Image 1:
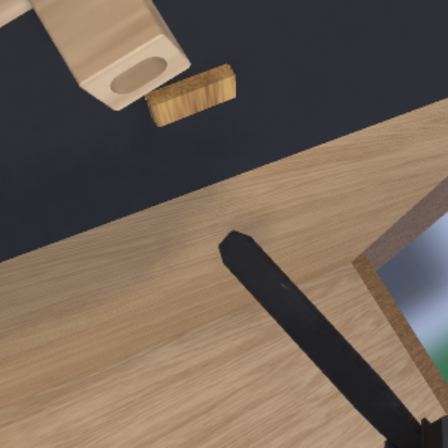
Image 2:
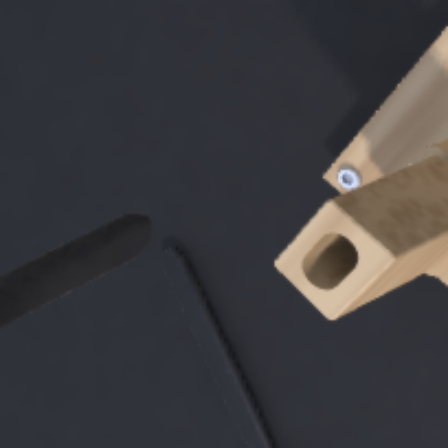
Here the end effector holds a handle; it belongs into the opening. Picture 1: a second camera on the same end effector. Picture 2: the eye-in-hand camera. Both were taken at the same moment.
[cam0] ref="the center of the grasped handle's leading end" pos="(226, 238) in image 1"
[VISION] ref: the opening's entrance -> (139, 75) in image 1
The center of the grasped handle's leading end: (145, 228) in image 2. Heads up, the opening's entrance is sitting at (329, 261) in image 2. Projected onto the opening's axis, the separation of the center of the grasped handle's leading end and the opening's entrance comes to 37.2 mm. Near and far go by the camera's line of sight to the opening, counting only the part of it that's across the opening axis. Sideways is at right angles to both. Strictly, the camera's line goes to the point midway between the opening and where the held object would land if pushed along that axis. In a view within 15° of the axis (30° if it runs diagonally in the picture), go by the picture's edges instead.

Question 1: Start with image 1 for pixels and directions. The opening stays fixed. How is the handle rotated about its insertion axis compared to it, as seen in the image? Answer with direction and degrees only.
counterclockwise 17.4 degrees
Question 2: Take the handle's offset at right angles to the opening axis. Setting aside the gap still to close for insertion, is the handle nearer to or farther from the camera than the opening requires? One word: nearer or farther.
farther
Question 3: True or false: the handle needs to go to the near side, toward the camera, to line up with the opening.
True
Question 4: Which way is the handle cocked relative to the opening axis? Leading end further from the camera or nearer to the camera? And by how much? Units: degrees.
further, 2.4 deg
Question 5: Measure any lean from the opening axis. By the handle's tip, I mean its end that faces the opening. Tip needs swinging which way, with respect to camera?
Toward the camera.
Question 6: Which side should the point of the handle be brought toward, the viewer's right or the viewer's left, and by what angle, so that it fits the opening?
The viewer's right, 10.7°
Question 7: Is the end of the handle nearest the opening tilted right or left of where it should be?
left
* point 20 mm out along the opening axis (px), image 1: (182, 147)
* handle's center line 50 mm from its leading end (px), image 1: (362, 386)
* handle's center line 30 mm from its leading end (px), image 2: (13, 295)
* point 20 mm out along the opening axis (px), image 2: (262, 293)
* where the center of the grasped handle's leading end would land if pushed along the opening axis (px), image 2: (275, 177)
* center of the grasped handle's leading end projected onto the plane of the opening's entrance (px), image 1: (153, 117)
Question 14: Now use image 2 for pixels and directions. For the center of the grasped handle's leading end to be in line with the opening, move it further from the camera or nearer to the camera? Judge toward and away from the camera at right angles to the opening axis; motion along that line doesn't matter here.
nearer
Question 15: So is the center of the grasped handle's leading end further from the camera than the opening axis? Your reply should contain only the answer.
yes
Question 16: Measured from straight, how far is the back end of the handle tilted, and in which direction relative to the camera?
10.2°, away from the camera
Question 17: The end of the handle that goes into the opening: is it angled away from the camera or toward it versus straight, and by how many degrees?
Toward the camera, 10.2°
